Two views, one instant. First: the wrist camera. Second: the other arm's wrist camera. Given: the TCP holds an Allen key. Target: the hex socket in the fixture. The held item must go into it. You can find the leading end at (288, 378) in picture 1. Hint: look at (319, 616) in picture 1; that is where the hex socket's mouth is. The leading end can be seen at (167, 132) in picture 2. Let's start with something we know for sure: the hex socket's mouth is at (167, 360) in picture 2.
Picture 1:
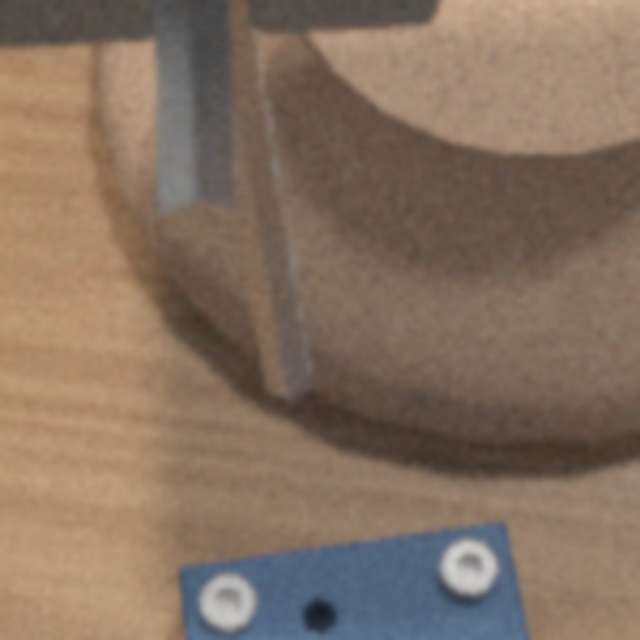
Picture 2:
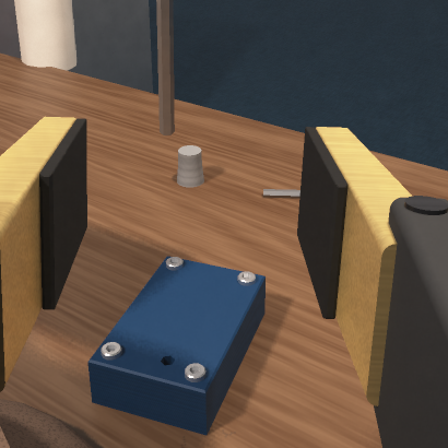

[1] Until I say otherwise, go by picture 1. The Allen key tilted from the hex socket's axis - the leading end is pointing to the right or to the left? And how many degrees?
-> 3.9 degrees right
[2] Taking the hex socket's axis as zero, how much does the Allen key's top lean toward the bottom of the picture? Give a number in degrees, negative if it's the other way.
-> -4.0
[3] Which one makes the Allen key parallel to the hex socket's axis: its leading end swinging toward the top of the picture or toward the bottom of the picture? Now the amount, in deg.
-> 4.0 degrees up
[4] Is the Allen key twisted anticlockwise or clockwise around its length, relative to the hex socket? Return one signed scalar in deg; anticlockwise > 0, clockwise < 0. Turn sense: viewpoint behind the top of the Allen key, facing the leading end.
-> -5.3
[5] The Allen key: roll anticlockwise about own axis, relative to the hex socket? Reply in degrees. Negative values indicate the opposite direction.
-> -5.3
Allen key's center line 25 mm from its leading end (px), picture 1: (261, 229)
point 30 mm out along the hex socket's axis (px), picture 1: (322, 544)
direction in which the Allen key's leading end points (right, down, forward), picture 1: [0.13, 0.47, 0.87]
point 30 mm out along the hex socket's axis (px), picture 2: (163, 280)
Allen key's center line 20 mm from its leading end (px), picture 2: (165, 63)
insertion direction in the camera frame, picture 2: [0.01, 0.91, 0.41]
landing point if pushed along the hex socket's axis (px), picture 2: (176, 364)
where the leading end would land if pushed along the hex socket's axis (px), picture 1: (292, 616)
